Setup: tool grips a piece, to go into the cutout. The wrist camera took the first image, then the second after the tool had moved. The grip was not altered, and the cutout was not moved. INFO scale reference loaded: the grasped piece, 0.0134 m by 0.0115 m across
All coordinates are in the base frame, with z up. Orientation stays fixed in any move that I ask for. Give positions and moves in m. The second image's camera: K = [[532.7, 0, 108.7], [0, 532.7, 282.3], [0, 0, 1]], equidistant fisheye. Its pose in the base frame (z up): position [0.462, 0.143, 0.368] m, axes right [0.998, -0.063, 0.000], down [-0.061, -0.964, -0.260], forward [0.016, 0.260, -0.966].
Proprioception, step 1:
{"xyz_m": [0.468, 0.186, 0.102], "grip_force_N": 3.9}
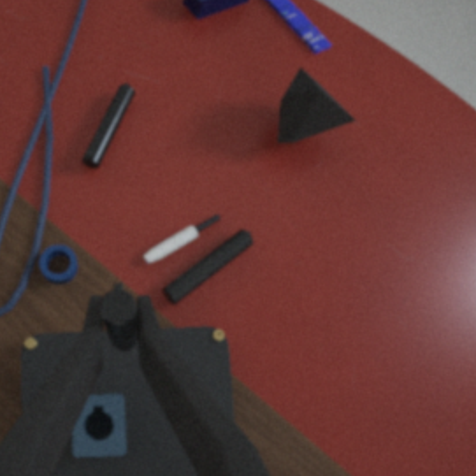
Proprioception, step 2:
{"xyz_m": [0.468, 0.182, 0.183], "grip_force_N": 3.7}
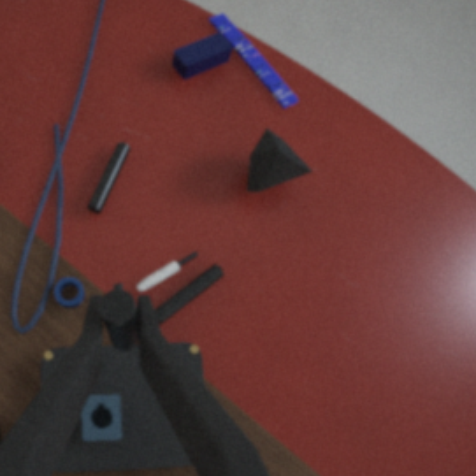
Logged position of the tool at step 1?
[0.468, 0.186, 0.102]
